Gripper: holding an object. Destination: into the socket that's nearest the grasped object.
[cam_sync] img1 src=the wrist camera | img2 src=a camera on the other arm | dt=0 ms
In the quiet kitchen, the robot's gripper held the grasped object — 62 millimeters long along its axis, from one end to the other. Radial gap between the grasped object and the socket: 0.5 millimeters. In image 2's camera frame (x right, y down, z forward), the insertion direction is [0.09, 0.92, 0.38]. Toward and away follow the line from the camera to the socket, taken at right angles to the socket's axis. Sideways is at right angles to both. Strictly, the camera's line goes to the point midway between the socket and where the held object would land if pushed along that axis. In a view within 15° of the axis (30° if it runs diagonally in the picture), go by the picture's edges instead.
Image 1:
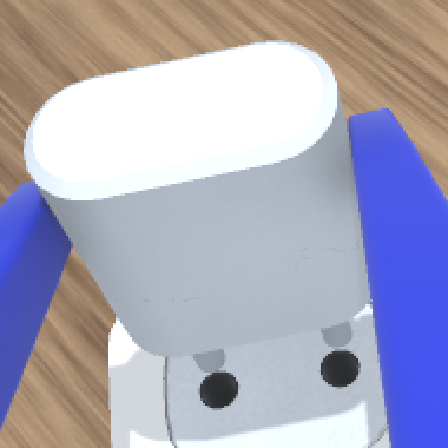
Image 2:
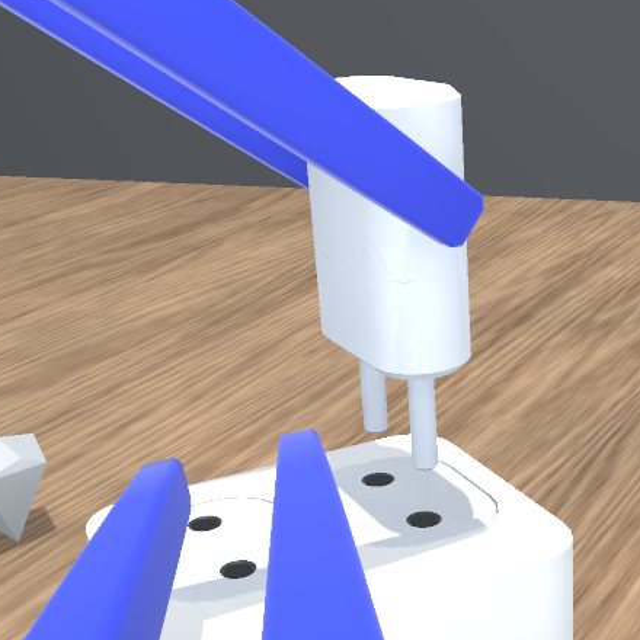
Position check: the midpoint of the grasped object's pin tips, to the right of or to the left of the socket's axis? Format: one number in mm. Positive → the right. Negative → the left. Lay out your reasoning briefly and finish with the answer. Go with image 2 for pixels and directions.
Tip at (399, 447), socket at (400, 498)
Gap along the axis ≈ 10.6 mm
Pushed straight in, it lands at (403, 501)
Its miss has a component of 3.1 px to the right
Scale that way ≈ 5.55 px/mm
Offset = 3.1 / 5.55 = 0.6 mm
Final answer: 0.6
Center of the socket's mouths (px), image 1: (279, 379)
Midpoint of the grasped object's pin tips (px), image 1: (274, 348)
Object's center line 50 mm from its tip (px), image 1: (200, 169)
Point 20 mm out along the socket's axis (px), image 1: (254, 322)
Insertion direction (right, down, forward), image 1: [0.17, 0.56, 0.81]
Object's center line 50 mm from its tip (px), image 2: (381, 163)
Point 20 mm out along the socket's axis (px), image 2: (393, 396)
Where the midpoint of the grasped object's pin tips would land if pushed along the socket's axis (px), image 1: (287, 377)
